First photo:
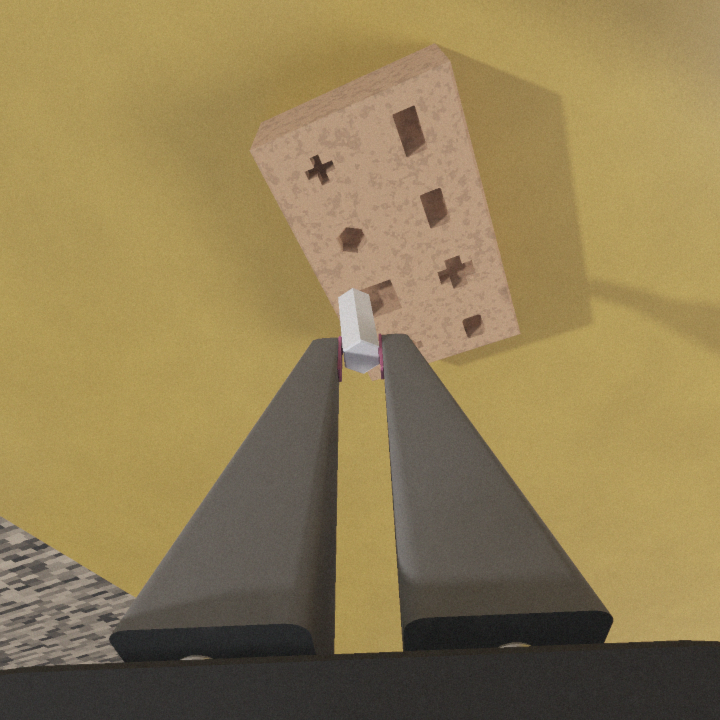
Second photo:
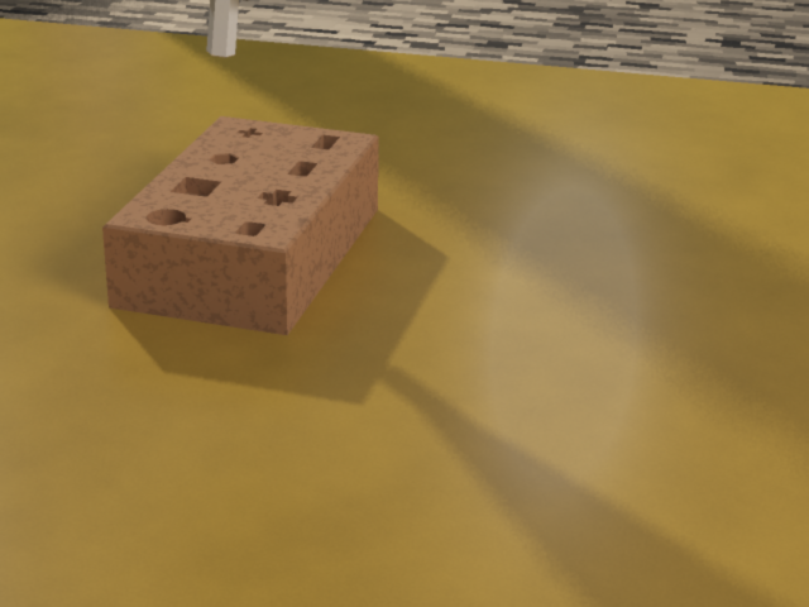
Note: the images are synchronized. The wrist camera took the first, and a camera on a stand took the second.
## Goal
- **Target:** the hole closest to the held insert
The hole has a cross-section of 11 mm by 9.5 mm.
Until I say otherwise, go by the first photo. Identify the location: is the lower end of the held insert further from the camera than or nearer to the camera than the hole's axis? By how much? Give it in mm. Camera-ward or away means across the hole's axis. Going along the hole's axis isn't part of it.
Nearer, 0.6 mm

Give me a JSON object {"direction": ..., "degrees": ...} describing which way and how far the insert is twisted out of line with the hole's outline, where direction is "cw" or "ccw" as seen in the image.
{"direction": "cw", "degrees": 18}

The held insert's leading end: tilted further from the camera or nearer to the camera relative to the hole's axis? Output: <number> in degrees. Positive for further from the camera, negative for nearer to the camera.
6

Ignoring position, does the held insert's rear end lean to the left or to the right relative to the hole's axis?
Right

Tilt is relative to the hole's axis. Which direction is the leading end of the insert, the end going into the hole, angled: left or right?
left
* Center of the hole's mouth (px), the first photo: (352, 240)
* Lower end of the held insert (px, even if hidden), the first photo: (354, 303)
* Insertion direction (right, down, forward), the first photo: [-0.03, -0.63, 0.77]
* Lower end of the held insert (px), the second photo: (220, 53)
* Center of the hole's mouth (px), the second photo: (224, 158)
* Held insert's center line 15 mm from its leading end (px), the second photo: (223, 13)
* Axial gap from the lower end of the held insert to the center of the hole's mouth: 41.4 mm
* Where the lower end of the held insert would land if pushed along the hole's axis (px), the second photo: (224, 158)
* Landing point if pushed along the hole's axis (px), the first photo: (351, 239)
